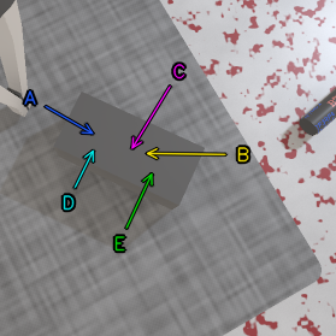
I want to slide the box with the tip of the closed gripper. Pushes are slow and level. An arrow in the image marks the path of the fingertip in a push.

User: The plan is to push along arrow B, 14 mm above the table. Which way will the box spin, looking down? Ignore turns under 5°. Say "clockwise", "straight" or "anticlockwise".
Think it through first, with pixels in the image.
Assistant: The push goes from (225, 154) to (147, 153).
In the image, it goes mostly left.
The center of mass is at (128, 152).
The push's line passes through the center of mass.
Pushing left, through the center of mass, slides it with almost no turn.
Answer: straight
